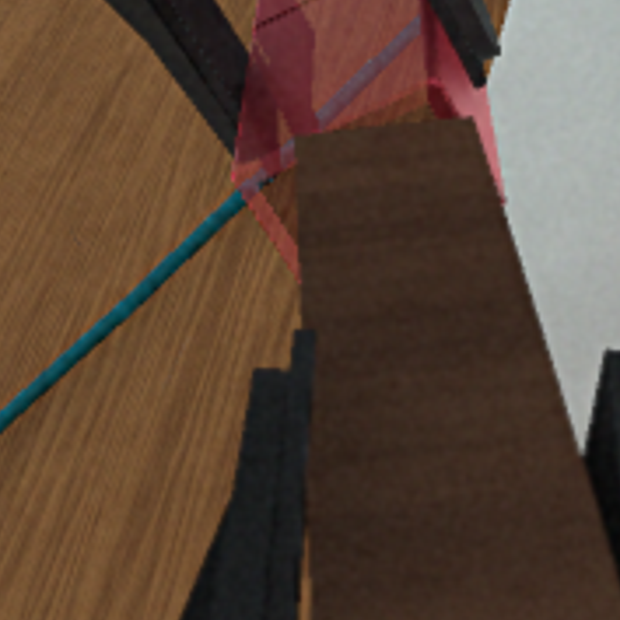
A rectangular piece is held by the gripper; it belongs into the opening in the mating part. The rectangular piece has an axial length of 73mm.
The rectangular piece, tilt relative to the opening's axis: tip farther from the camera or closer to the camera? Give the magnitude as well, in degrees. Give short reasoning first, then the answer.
If it were straight, the rectangular piece would be seen about 29° from end-on
It's seen about 24° from end-on
Its tail end leans 29 - 24 = 5° closer to the camera, so its tip points farther from the camera
So: Farther, 5°
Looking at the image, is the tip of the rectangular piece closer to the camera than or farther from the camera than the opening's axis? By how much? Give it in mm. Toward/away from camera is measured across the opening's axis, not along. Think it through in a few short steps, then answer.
Tip at (389, 174), opening at (369, 191)
Gap along the axis ≈ 1.1 mm
Pushed straight in, it lands at (389, 169)
Its miss has a component of 21.6 px closer to the camera
Scale that way ≈ 9.33 px/mm
Offset = 21.6 / 9.33 = 2.3 mm
So: Closer, 2.3 mm
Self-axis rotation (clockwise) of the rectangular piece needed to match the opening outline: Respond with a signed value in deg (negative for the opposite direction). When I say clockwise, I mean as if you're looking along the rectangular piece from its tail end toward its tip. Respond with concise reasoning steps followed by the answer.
Across its tip, its midline runs from (301, 185) to (477, 165)
Matched to the opening, that would run from (311, 214) to (468, 135)
So it's rolled about 22° clockwise
So: -22
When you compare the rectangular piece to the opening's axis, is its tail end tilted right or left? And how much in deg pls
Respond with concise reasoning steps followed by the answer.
Tip at (389, 174)
50 mm back along its center line: (441, 486)
If it were straight, that would be at (402, 544)
The difference has a component of 39.4 px right
At about 15.45 px/mm, that's 39.4 / 15.45 = 2.6 mm
Its tail end leans asin(2.6 / 50) = 3° that way, so its tip points left
So: Right, 3°
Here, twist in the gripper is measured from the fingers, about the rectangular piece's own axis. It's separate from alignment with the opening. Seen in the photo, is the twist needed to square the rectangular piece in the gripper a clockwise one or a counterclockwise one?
It's a clockwise twist.
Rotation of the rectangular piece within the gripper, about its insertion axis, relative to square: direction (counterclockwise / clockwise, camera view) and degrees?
counterclockwise, 9°
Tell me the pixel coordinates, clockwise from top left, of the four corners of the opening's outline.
(255, 183), (427, 103), (482, 200), (314, 274)
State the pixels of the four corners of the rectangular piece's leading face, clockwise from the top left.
(294, 135), (473, 115), (480, 213), (307, 232)
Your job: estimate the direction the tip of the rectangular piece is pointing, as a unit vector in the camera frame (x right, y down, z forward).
[-0.02, -0.56, 0.83]
